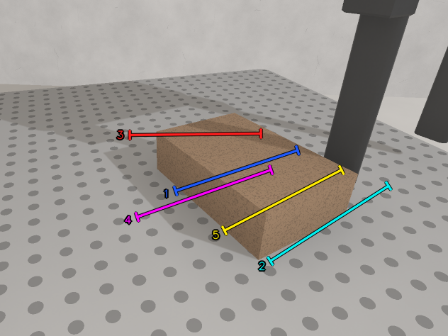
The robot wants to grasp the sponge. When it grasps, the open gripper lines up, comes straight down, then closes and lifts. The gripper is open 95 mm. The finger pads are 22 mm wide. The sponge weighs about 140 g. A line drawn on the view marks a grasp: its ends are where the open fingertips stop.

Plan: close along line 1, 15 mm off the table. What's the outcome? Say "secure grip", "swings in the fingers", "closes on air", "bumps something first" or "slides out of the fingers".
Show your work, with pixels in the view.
Open fingertips: (175, 190) and (297, 150)
Way in: clear.
The fingers overlap it by 13 mm from their tips.
Width at the pads: 64 mm
Once gripped, the pads press on it head-on.
Weight: about 140 g
Center of mass: (243, 171), 2 mm horizontally from the middle of where it's gripped
The pads can hold that.
Answer: secure grip
